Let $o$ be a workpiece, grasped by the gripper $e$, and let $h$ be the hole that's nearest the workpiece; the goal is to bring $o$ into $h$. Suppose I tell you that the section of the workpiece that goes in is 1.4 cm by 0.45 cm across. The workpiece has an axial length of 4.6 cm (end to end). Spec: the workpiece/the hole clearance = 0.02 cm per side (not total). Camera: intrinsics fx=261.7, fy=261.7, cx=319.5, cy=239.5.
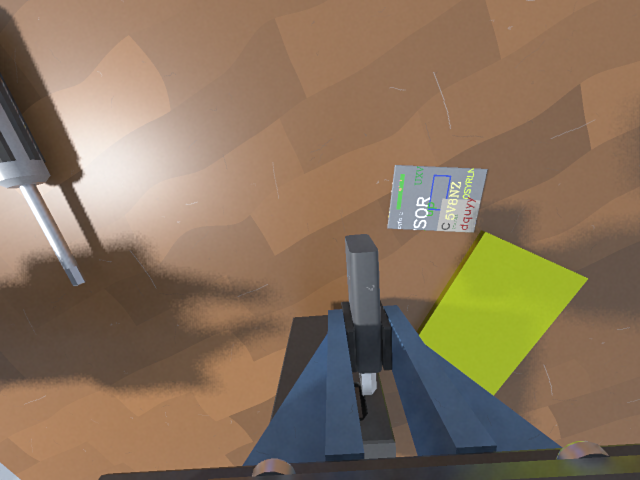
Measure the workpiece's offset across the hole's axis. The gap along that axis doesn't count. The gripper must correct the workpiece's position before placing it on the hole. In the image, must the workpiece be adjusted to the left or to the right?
To the left
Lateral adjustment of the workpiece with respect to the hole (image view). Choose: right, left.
Left
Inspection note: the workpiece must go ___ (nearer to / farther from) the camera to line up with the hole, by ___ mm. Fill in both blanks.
Nearer to, 2 mm
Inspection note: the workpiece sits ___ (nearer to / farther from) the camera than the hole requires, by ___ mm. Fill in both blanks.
Farther from, 2 mm
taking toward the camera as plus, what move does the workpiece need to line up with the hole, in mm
+2 mm
